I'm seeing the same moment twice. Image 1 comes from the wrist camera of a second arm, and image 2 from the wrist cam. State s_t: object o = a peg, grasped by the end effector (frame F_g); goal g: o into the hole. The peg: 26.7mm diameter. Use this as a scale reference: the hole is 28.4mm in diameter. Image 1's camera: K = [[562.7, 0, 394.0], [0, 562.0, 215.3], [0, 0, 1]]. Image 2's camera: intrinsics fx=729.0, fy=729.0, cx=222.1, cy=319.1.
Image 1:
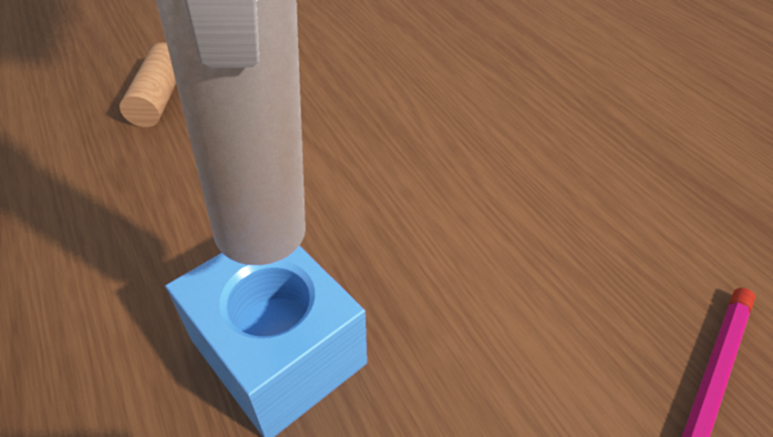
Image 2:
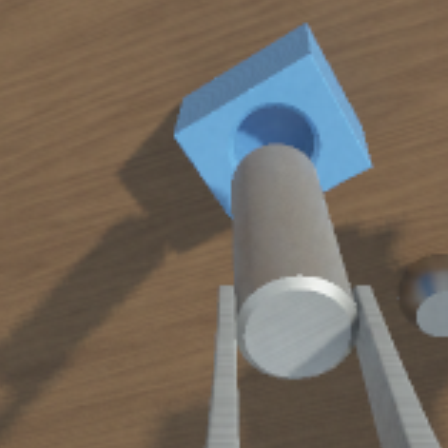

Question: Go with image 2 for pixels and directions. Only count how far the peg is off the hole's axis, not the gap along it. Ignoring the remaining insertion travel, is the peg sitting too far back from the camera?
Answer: No.

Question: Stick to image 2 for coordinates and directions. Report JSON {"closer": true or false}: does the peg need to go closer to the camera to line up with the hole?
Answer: {"closer": false}

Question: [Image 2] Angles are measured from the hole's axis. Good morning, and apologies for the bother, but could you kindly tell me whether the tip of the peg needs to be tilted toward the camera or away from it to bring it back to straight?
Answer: Toward

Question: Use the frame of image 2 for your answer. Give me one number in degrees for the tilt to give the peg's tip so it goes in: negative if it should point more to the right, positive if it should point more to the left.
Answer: -3°
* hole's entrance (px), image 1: [267, 297]
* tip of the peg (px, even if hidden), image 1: [260, 232]
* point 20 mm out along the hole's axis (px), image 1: [258, 261]
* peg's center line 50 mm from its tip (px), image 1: [242, 99]
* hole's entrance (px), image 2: [273, 148]
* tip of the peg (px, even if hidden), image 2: [274, 183]
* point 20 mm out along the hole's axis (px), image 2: [273, 173]
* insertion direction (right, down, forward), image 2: [0.05, -0.60, 0.80]
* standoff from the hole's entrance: 33.2 mm
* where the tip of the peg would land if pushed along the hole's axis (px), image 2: [273, 140]
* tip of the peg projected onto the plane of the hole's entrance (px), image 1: [275, 295]

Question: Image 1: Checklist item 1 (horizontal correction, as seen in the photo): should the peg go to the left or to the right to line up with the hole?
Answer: Left

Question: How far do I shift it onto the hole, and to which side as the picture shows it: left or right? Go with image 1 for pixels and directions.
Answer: 2.6 mm to the left

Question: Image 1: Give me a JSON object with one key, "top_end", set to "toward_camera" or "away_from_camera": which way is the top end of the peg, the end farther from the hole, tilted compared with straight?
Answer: {"top_end": "toward_camera"}

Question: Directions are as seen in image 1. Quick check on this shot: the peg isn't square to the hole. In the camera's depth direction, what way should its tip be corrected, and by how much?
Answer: Toward the camera, 4°
